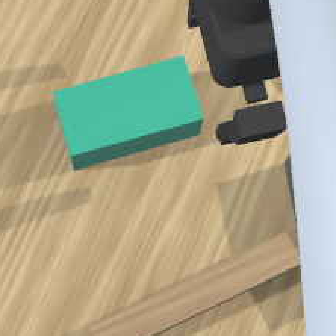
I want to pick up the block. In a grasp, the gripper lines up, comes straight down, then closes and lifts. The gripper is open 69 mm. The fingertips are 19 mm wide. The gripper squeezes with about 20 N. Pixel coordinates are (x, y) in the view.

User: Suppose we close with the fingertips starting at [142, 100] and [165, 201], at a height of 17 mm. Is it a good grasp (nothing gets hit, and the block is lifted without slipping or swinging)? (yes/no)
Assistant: no
